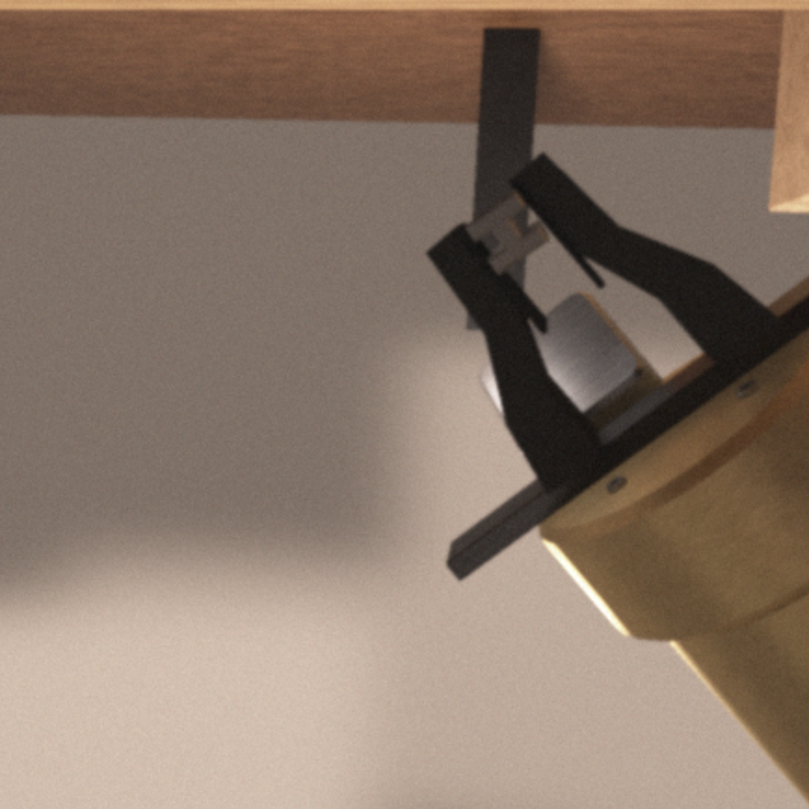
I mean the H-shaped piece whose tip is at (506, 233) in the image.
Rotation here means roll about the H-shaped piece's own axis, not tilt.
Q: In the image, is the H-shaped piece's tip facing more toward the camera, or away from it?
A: toward
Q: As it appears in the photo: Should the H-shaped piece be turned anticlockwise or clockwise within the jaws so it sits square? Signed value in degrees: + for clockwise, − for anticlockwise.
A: -5
